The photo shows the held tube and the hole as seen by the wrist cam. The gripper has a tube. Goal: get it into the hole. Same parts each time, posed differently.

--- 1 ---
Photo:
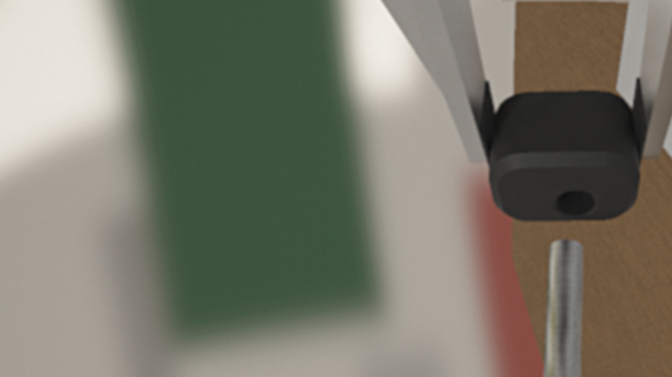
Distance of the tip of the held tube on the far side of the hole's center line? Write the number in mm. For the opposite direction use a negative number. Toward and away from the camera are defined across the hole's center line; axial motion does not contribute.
1.4
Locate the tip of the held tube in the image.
(566, 248)
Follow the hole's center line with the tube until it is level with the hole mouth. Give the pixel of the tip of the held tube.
(566, 208)

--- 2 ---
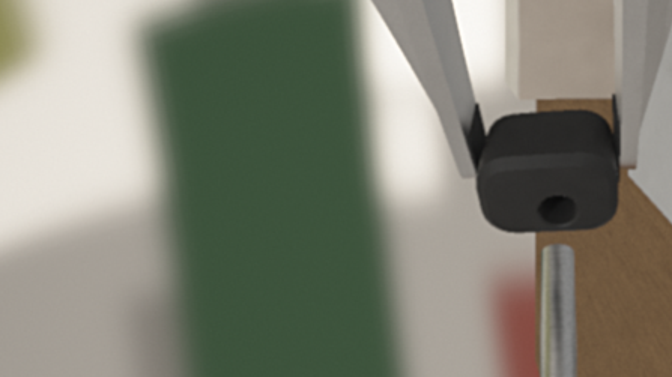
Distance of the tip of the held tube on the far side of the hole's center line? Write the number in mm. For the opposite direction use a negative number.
2.0
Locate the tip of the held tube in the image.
(557, 253)
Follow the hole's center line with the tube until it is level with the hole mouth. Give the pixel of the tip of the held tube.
(558, 217)

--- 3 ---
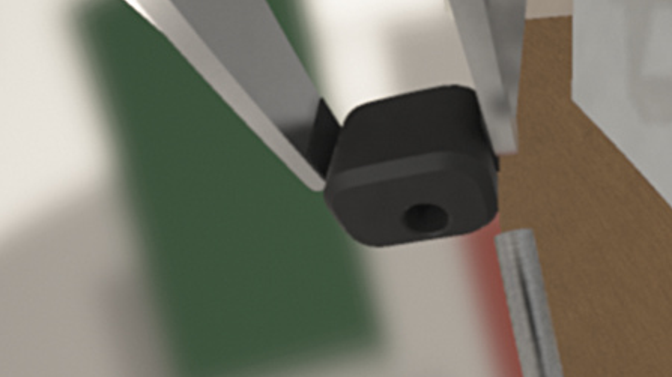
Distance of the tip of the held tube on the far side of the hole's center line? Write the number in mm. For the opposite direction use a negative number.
-3.2
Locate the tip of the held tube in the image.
(513, 233)
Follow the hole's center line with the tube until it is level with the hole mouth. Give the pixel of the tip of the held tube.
(512, 211)
